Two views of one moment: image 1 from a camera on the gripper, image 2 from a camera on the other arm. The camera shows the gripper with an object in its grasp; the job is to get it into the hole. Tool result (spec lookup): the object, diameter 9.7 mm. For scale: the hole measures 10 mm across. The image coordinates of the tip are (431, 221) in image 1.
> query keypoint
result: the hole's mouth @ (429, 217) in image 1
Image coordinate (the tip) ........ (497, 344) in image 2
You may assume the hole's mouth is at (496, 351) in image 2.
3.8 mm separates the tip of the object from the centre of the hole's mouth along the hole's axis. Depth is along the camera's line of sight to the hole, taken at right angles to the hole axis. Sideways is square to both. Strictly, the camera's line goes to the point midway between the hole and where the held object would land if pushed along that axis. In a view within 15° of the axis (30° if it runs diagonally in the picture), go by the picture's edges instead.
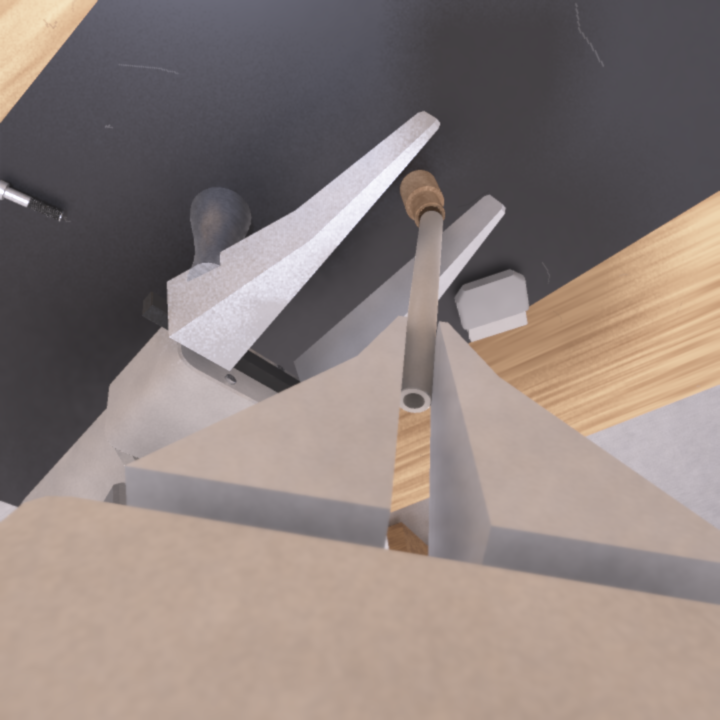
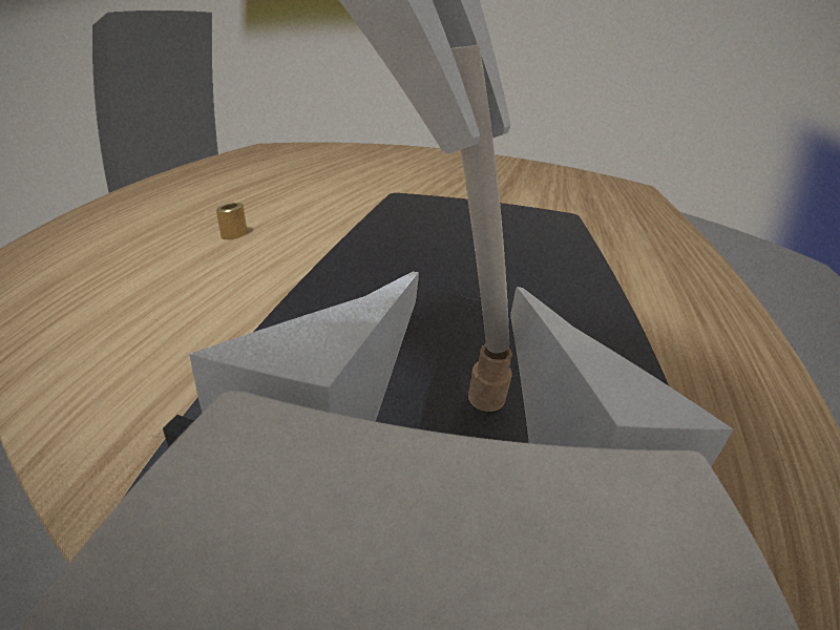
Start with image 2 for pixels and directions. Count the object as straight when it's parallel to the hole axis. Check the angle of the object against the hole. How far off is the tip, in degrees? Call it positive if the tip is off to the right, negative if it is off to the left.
+10°
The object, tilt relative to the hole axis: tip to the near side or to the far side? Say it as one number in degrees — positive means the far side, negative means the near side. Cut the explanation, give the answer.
+10
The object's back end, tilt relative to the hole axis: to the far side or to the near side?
near side
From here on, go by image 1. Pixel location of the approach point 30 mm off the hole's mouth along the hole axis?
(445, 254)
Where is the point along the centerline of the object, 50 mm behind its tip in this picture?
(425, 283)
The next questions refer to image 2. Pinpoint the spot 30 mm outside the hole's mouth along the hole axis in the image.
(508, 288)
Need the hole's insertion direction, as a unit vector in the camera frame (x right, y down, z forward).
[-0.04, 0.84, 0.54]
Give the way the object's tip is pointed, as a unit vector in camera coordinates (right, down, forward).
[0.18, 0.76, 0.63]
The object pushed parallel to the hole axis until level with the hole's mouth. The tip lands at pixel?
(496, 351)
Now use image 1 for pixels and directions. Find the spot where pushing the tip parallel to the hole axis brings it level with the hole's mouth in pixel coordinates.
(429, 217)
